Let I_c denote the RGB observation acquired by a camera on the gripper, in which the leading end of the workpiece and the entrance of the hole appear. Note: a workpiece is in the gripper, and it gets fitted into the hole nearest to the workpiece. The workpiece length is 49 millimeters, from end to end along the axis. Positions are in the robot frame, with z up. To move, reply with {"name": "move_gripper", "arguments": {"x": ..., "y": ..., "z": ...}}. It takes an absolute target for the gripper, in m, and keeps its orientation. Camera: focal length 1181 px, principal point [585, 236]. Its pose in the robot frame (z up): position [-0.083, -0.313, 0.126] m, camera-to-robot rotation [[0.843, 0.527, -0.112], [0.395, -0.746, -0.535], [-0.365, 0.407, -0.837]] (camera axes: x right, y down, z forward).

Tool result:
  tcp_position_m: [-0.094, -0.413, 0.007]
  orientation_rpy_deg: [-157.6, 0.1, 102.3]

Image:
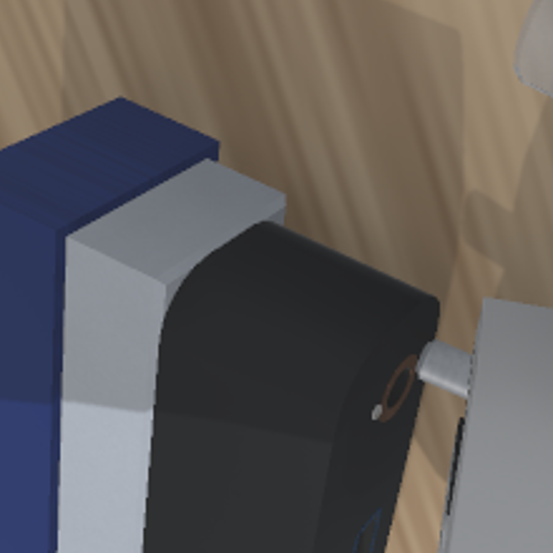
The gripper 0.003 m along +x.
{"name": "move_gripper", "arguments": {"x": -0.091, "y": -0.413, "z": 0.007}}
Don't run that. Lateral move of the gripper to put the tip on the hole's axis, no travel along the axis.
{"name": "move_gripper", "arguments": {"x": -0.093, "y": -0.418, "z": 0.008}}
